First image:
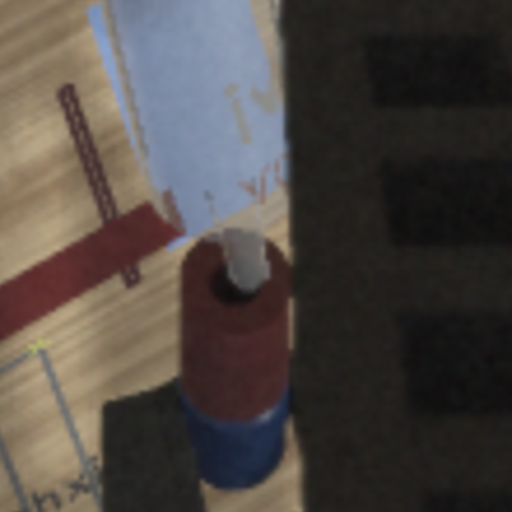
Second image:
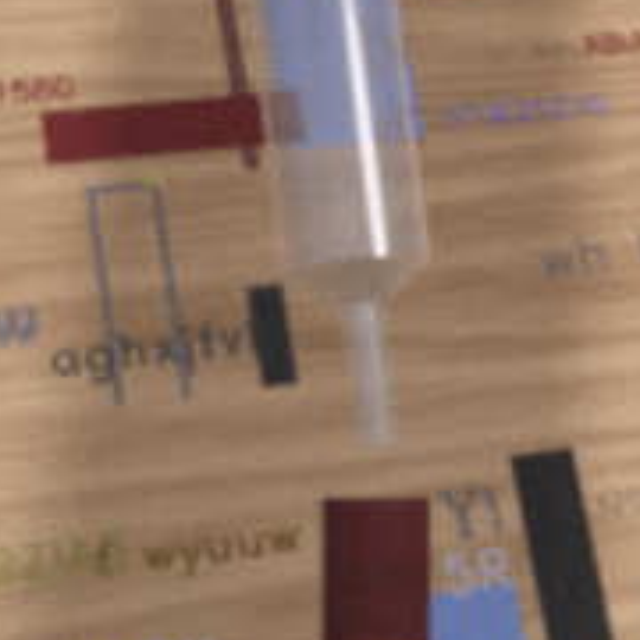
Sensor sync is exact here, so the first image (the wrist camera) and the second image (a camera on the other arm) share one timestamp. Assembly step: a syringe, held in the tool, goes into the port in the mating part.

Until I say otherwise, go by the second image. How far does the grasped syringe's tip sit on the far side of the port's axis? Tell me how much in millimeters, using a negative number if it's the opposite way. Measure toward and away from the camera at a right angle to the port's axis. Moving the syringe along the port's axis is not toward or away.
-2.2

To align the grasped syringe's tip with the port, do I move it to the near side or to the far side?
far side

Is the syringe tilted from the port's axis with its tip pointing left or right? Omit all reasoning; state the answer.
right

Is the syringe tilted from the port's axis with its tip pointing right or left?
right
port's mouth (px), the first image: [235, 280]
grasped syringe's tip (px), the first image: [249, 272]
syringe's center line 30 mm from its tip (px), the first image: [198, 34]
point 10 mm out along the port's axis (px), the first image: [236, 203]
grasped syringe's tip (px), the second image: [380, 445]
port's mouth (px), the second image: [375, 498]
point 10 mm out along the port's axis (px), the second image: [376, 374]
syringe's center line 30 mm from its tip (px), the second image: [331, 73]
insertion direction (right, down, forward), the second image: [0.00, 1.00, -0.04]
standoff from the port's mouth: 4.2 mm
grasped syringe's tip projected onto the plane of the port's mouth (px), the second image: [380, 498]
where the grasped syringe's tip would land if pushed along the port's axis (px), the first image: [248, 304]

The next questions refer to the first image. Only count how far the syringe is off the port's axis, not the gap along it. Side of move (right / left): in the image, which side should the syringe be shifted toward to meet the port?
Left

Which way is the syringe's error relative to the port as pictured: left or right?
Right

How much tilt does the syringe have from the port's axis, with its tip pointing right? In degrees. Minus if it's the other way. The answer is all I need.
7

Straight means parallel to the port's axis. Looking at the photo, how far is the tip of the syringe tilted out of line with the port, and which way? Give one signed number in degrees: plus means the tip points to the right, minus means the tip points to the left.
7°
